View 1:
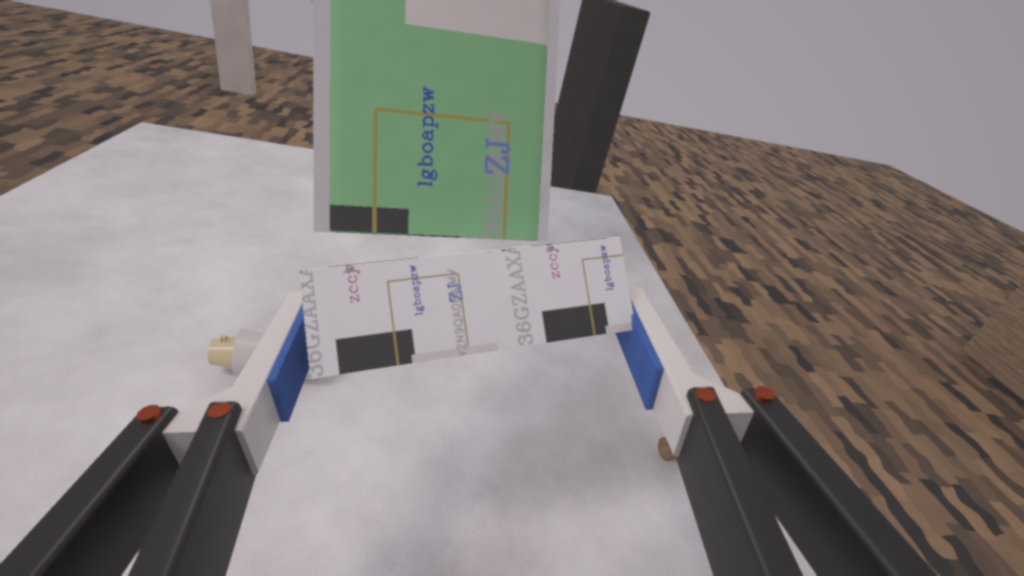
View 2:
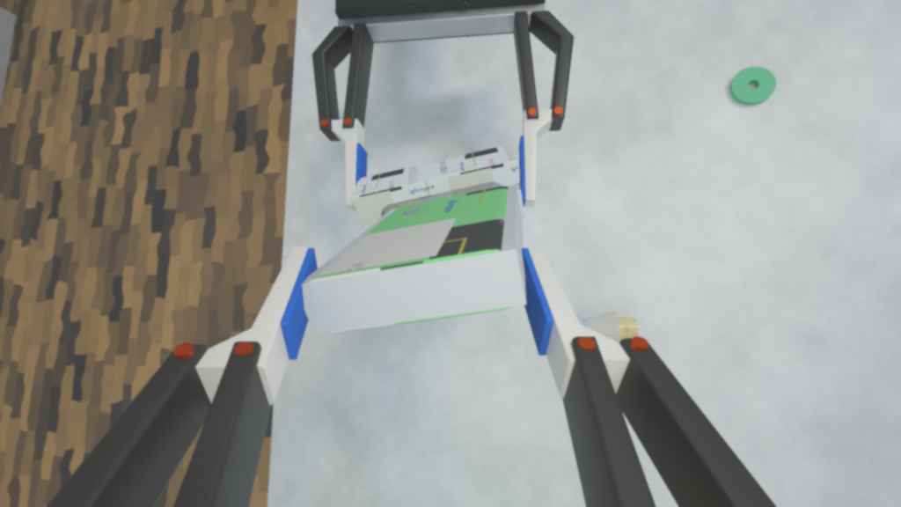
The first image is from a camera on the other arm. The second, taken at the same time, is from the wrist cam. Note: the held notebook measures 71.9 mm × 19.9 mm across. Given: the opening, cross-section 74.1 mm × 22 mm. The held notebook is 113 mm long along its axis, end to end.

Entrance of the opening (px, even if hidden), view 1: [458, 264]
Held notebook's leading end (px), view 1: [436, 236]
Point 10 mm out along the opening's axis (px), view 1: [453, 234]
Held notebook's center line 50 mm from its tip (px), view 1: [440, 75]
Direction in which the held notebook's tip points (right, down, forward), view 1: [-0.04, 0.99, 0.12]
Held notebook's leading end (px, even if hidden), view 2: [454, 213]
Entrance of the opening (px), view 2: [443, 210]
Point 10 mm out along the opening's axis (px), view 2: [444, 217]
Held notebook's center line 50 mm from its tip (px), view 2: [439, 238]
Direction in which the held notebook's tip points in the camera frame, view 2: [0.14, -0.32, 0.94]
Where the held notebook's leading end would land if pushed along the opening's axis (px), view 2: [453, 206]
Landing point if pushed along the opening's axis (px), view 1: [440, 266]

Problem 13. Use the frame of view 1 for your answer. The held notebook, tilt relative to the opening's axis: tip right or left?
Left

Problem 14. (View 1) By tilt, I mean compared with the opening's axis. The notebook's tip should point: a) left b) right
b

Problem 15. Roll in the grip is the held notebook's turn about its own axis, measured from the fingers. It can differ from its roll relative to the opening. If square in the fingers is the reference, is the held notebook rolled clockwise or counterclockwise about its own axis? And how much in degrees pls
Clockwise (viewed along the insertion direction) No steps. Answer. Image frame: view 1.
Counterclockwise, 14°

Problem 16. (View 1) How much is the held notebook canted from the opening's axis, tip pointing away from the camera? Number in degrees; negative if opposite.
+13

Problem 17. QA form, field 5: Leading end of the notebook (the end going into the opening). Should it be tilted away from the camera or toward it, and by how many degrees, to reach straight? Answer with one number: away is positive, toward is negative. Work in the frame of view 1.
-13°

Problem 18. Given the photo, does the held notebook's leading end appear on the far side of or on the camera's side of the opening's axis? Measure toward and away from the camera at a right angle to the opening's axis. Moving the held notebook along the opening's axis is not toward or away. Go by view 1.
Camera's side

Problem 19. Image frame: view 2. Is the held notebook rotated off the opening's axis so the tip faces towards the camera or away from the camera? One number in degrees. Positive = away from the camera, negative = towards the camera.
+13

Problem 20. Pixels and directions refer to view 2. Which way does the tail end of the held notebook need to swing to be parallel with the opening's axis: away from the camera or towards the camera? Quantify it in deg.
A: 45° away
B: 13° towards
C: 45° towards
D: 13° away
D
